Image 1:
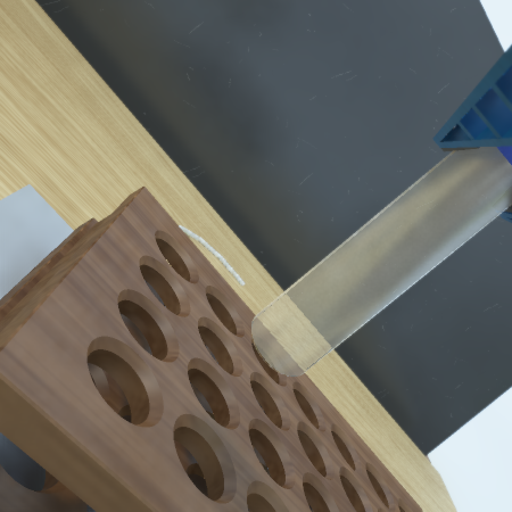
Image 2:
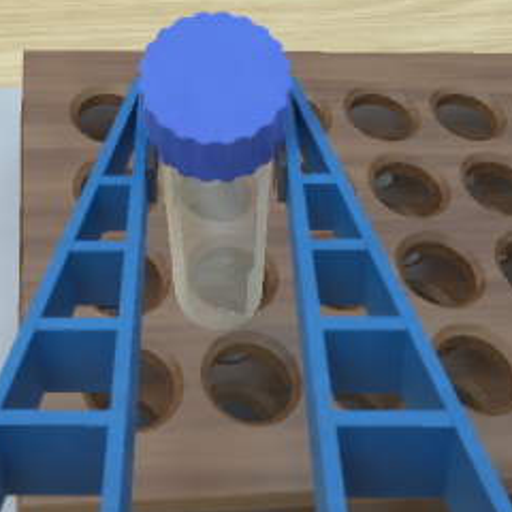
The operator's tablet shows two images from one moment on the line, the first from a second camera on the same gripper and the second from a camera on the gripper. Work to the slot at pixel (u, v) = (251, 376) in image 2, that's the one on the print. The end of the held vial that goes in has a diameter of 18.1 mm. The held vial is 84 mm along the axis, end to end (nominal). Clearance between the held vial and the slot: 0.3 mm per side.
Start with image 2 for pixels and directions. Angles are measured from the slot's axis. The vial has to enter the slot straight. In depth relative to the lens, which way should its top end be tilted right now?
Away from the lens

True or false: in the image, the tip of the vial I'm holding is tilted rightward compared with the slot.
True

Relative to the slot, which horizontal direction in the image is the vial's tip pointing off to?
Right
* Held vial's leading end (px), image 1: (277, 346)
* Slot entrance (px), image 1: (206, 457)
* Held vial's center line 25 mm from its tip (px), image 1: (354, 282)
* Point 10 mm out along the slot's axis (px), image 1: (244, 429)
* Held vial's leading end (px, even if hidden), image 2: (218, 287)
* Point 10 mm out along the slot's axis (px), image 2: (258, 350)
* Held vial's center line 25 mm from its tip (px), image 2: (217, 238)
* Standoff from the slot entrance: 26.5 mm
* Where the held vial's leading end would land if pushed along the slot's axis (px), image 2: (202, 359)
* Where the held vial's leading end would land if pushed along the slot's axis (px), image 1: (179, 416)
